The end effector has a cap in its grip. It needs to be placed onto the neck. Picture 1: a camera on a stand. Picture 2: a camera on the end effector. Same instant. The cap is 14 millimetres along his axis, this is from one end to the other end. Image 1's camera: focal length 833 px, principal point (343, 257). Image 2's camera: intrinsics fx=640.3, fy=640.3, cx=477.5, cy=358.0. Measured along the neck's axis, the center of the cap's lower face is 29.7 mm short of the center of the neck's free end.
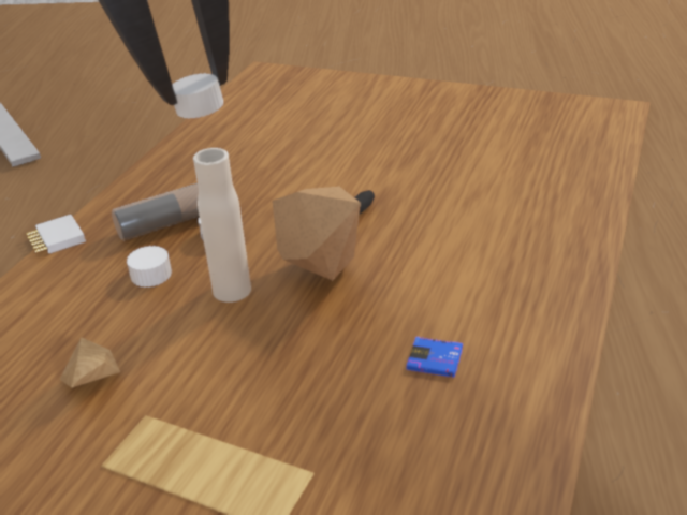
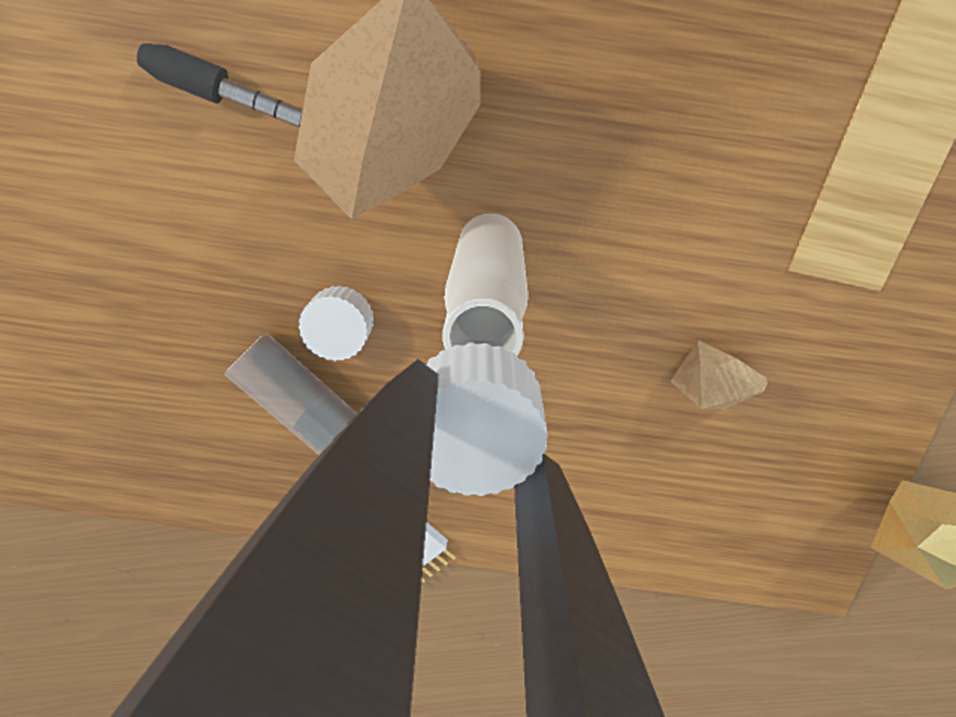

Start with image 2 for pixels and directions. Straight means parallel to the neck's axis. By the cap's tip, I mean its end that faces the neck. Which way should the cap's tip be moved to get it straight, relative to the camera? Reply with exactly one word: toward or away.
away

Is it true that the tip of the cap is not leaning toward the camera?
No

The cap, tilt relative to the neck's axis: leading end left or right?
left

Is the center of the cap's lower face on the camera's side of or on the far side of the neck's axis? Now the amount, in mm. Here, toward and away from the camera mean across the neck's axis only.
far side, 1.8 mm

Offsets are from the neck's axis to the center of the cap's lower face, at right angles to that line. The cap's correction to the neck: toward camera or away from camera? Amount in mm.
Toward camera, 1.8 mm.
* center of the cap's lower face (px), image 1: (200, 107)
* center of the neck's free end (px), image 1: (210, 155)
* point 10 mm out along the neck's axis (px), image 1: (208, 140)
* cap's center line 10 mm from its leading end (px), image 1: (195, 90)
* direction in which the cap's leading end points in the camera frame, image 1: [0.16, 0.80, 0.58]
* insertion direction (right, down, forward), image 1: [0.05, 0.82, 0.58]
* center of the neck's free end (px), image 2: (482, 337)
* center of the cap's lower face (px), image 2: (476, 400)
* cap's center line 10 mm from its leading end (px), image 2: (476, 429)
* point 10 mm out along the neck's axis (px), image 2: (481, 353)
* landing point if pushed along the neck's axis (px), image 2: (481, 344)
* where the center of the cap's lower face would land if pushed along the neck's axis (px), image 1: (207, 155)
